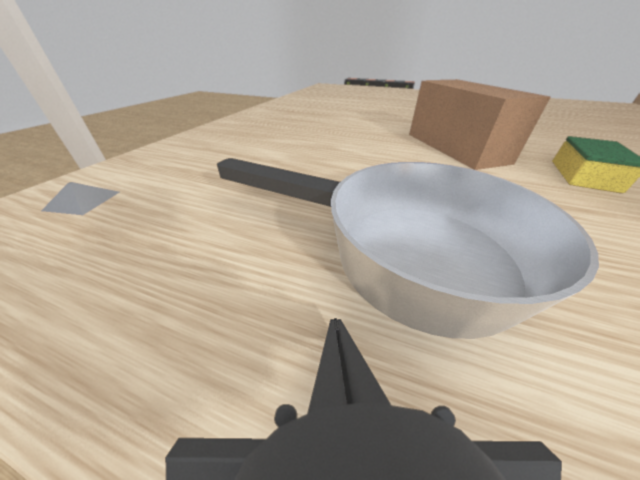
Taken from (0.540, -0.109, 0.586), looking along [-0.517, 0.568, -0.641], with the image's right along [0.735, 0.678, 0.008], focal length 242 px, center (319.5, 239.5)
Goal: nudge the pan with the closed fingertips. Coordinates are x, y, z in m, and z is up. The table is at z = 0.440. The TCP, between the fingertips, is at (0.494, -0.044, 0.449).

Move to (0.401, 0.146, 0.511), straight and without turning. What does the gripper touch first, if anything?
The pan

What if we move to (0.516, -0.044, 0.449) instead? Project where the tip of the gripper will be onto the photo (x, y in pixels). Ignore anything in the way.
(364, 354)

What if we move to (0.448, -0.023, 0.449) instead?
(306, 273)
